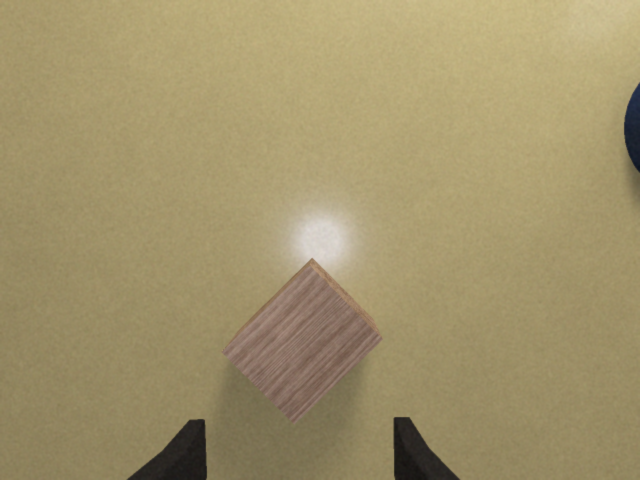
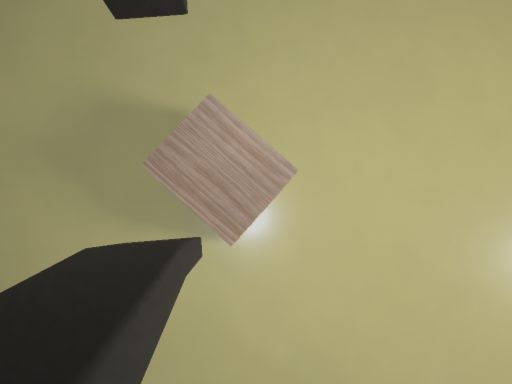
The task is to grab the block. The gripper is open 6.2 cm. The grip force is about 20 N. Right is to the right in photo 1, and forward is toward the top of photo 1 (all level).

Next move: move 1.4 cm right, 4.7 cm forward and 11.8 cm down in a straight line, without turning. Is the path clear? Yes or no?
No
